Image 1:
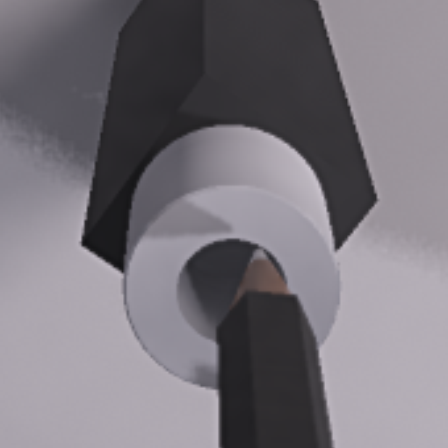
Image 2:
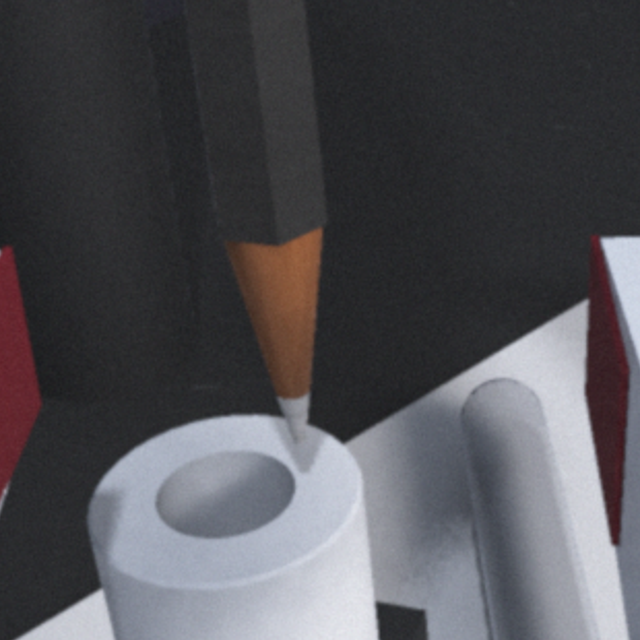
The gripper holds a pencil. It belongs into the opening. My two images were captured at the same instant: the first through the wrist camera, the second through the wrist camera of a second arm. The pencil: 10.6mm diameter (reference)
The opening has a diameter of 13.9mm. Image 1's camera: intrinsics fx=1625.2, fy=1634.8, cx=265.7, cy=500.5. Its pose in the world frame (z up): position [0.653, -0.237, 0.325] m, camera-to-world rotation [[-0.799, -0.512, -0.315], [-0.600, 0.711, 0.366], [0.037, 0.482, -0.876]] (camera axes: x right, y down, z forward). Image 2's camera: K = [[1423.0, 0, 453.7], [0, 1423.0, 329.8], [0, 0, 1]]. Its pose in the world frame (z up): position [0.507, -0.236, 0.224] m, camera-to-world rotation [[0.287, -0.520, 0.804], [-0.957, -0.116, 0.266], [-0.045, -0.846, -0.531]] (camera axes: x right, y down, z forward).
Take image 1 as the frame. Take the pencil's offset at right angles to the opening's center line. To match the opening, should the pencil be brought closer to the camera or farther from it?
Farther
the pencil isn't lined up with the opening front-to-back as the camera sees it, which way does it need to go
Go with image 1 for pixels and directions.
back, away from the camera
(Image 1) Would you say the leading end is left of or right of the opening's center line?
right
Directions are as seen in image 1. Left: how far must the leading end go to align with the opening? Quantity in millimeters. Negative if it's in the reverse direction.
3.6
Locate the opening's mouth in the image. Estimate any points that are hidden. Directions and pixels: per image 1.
[232, 292]
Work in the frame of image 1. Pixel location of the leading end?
[258, 252]
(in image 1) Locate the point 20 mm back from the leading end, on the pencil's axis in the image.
[265, 317]
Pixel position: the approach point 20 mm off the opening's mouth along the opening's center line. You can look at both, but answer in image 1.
[235, 358]
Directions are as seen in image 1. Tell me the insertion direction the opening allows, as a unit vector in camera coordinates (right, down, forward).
[-0.04, -0.48, 0.88]
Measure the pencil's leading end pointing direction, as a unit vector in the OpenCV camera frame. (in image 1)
[-0.04, -0.48, 0.88]
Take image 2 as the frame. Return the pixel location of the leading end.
[299, 441]
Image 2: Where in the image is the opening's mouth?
[225, 492]
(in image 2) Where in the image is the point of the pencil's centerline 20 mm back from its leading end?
[276, 261]
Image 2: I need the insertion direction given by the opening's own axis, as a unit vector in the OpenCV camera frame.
[0.05, 0.85, 0.53]
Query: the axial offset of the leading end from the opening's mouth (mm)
6.2
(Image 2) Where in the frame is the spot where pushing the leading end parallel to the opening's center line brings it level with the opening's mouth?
[305, 492]
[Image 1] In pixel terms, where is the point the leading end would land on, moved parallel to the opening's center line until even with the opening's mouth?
[257, 234]
